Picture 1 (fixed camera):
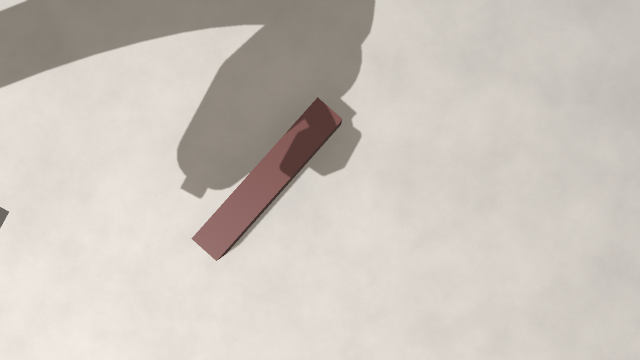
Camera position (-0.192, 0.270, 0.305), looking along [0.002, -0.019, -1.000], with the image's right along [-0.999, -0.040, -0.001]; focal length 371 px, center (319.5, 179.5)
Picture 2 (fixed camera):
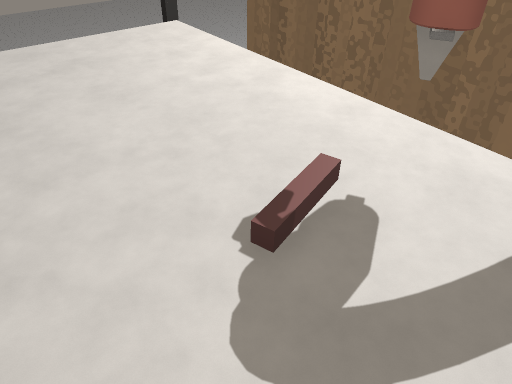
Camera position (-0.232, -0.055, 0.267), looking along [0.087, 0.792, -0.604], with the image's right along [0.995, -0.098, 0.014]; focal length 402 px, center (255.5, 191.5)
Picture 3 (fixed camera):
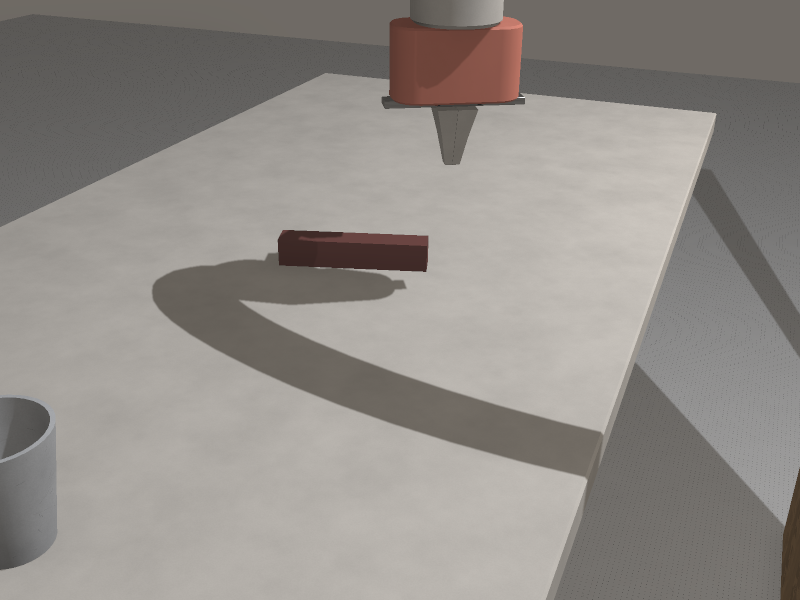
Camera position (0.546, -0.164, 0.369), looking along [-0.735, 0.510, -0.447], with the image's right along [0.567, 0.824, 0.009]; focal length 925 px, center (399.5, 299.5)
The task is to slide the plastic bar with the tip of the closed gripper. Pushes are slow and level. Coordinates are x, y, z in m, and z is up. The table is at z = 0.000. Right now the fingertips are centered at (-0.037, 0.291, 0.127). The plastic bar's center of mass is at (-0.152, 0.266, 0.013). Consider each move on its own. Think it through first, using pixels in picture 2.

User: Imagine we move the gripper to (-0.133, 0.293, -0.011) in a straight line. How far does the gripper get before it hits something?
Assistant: Path of the gripper's tip: (425, 78) to (309, 198)
Height above the table: 0.127 m to -0.011 m
After 0.124 m, a finger hits the plastic bar at (333, 168).
Answer: About 0.124 m

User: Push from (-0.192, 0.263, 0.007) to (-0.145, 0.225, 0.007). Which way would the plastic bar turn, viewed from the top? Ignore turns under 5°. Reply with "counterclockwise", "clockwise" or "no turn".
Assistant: Center of mass: (299, 197)
Path: (260, 205) to (313, 228)
Looking along the push, its line passes 0.028 m right of the center of mass.
Pushing on the right turns it counterclockwise.
Answer: counterclockwise

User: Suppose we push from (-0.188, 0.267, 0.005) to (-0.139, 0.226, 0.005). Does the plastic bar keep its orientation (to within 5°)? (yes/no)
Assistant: Center of mass: (299, 197)
Path: (264, 205) to (319, 228)
Looking along the push, its line passes 0.022 m right of the center of mass.
Pushing on the right turns it counterclockwise.
Answer: no
